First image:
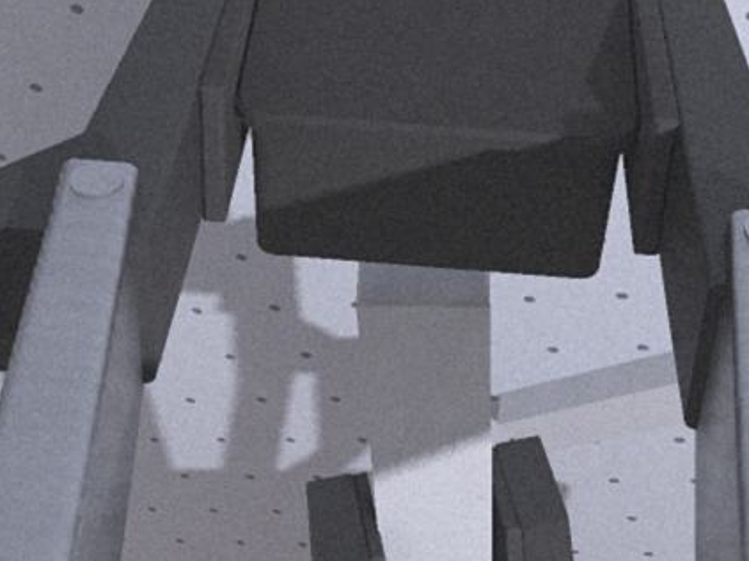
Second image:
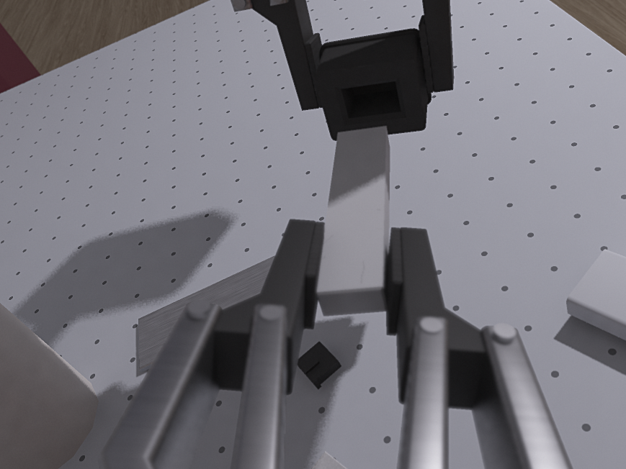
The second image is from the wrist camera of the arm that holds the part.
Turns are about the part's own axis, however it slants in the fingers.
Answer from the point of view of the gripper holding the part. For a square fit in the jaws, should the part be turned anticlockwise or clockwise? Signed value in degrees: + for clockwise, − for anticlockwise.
14

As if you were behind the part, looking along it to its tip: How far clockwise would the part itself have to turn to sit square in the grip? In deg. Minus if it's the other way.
14
